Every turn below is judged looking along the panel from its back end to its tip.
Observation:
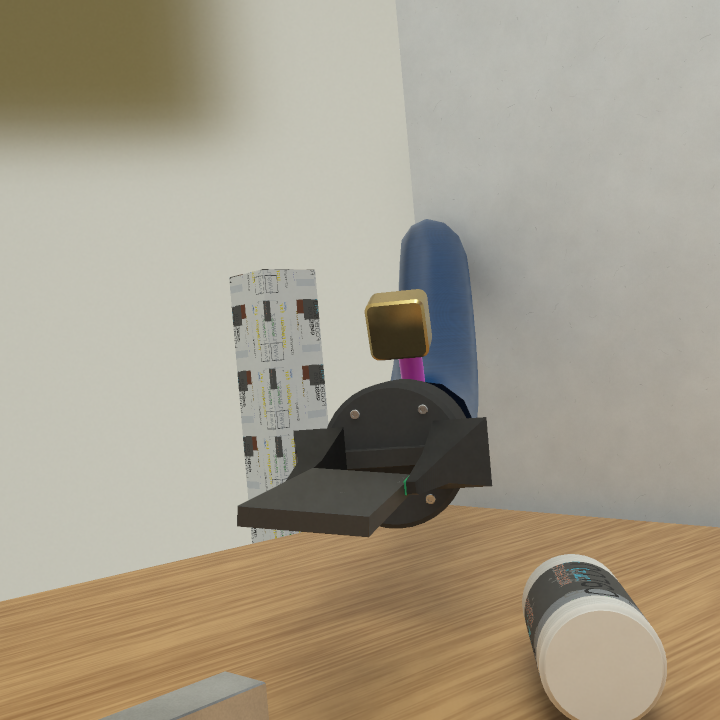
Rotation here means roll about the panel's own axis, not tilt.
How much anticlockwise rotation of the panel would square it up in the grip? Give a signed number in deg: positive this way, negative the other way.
-7

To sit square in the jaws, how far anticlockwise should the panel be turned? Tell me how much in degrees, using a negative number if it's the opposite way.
-7
